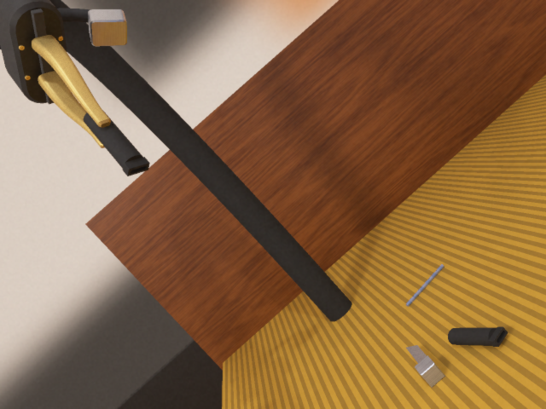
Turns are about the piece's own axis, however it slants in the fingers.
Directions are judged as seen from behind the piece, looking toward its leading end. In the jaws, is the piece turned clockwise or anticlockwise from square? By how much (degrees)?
Anticlockwise, 9 deg

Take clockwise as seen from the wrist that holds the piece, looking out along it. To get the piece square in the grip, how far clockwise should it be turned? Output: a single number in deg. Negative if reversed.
9
